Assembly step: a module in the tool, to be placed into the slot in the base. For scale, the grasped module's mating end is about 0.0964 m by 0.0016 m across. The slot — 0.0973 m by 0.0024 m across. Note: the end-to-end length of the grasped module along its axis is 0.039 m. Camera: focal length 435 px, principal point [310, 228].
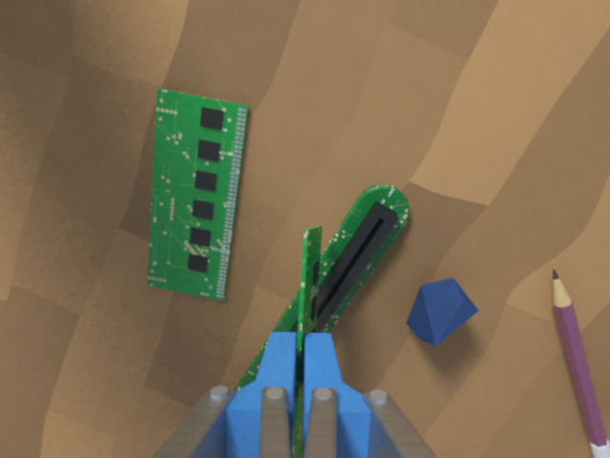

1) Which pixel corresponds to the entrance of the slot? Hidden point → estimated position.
[325, 303]

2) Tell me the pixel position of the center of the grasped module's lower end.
[313, 335]

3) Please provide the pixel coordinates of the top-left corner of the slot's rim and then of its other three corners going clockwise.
[377, 221], [382, 224], [280, 373], [276, 371]

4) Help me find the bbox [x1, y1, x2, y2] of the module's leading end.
[305, 231, 322, 437]

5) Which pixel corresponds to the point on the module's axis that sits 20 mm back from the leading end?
[306, 350]

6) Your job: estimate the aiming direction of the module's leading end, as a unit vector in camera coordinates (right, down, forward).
[0.15, -0.04, 0.99]

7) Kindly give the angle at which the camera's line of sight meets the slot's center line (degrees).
31

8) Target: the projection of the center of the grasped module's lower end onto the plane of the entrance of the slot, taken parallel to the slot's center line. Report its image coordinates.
[315, 313]

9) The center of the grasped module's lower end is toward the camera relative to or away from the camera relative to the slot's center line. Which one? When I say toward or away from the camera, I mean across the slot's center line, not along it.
away

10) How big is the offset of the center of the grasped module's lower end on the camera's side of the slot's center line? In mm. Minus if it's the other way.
-6

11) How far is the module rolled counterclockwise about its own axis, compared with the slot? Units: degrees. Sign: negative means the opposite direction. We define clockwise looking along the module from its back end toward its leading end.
28

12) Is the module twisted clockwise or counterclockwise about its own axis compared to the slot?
counterclockwise

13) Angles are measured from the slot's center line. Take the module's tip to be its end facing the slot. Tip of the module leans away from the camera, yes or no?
Yes

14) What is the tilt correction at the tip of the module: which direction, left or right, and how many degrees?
Left, 6°

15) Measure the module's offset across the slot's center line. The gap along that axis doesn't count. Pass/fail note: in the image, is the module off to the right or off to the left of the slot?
Off to the left
